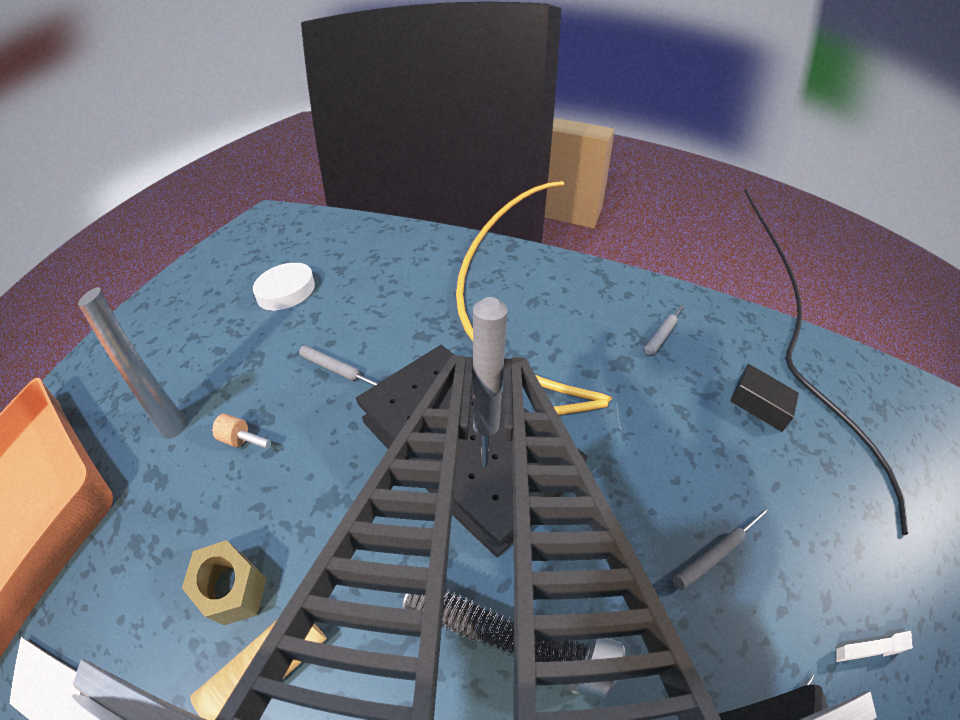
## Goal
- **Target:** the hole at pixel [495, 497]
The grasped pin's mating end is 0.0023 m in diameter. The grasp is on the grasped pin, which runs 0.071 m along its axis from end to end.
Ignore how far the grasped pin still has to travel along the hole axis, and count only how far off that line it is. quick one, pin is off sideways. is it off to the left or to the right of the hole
to the left
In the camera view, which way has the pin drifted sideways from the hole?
To the left
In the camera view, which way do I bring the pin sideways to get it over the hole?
To the right
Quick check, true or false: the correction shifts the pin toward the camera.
False
